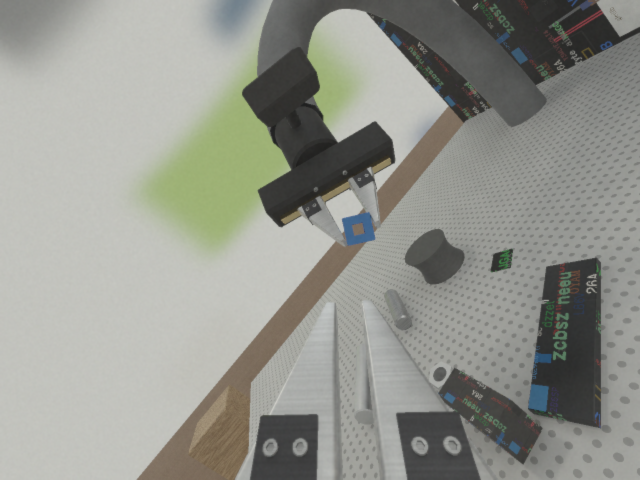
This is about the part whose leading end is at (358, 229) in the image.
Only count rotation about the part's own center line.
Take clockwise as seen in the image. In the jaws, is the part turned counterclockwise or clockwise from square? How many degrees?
16° clockwise
